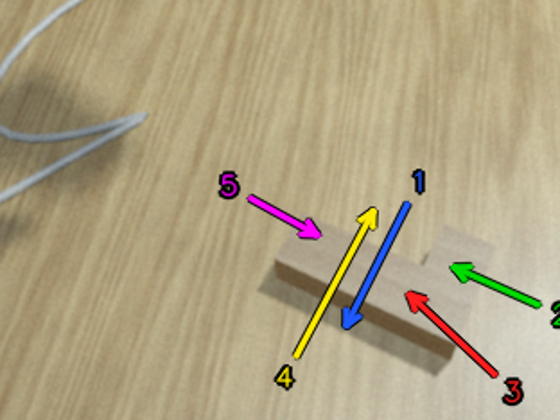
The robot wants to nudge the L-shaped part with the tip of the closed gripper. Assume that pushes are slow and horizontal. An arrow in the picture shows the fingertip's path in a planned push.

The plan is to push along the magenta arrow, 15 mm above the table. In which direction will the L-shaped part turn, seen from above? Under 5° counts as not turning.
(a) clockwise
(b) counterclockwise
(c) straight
c
